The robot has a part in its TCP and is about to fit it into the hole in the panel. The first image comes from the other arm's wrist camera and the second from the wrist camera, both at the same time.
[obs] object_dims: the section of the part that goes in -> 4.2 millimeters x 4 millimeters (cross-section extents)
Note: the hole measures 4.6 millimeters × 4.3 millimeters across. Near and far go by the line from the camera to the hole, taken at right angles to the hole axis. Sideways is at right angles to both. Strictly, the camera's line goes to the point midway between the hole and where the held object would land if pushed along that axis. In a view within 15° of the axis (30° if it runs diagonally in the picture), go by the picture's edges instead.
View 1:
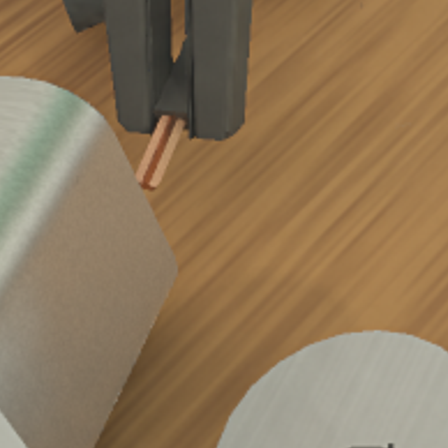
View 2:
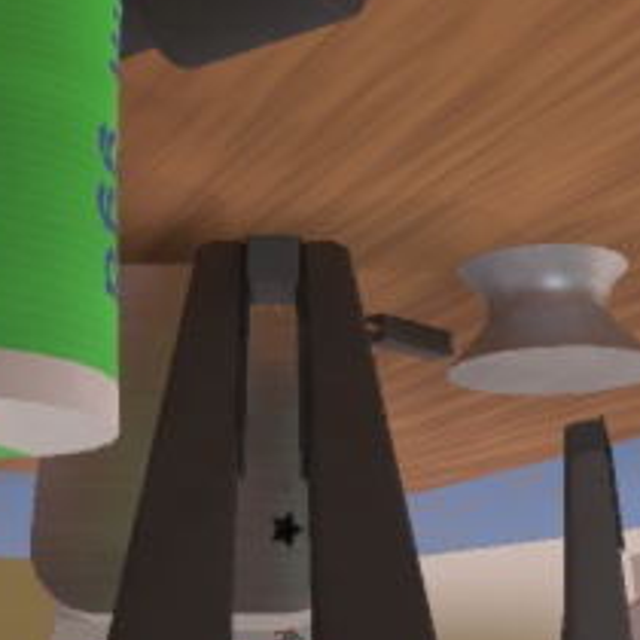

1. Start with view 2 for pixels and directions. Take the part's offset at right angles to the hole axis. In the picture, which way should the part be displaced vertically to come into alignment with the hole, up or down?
Down
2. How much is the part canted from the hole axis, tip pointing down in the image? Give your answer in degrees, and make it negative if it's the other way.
-7
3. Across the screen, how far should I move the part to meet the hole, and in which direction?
1.8 mm to the right
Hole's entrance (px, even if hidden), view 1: (55,129)
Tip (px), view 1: (145,186)
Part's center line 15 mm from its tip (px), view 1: (178,111)
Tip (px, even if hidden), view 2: (273,297)
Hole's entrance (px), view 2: (285,529)
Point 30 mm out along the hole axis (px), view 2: (288,501)
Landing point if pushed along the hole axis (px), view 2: (273,321)
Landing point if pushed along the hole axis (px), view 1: (110,252)
